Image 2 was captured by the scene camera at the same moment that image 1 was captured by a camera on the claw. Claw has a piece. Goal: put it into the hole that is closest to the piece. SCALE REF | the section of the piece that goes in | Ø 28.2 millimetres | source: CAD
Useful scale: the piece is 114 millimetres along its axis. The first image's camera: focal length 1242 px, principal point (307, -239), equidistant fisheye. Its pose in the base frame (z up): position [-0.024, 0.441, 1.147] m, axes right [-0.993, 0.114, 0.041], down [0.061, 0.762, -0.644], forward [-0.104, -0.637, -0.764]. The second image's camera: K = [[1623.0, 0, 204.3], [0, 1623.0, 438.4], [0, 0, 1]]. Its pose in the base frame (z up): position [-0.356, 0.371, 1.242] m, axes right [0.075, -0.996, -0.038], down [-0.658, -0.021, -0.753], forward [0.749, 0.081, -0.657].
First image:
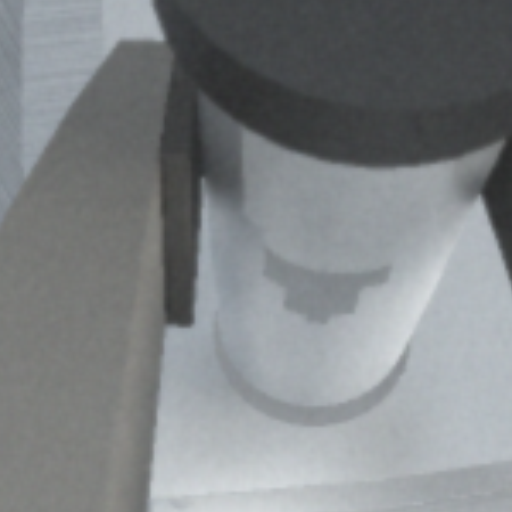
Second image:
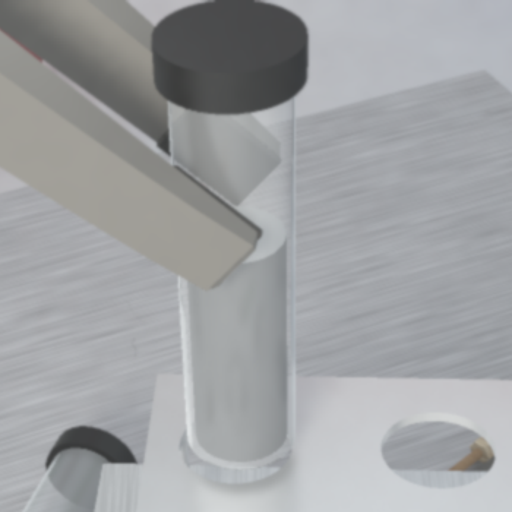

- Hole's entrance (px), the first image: (313, 331)
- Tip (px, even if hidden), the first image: (313, 316)
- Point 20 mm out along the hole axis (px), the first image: (319, 296)
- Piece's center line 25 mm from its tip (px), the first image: (322, 269)
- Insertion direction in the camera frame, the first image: [-0.04, 0.64, 0.76]
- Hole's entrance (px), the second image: (235, 445)
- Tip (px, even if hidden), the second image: (241, 436)
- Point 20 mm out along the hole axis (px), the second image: (233, 386)
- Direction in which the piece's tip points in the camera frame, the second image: [0.04, 0.75, 0.66]
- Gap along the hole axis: 0.0031 m
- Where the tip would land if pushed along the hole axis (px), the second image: (241, 445)
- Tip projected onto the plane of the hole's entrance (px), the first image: (312, 321)
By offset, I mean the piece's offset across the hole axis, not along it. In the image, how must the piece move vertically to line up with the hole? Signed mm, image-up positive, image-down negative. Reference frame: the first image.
-1.6 mm
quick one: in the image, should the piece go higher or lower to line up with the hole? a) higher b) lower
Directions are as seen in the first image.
b
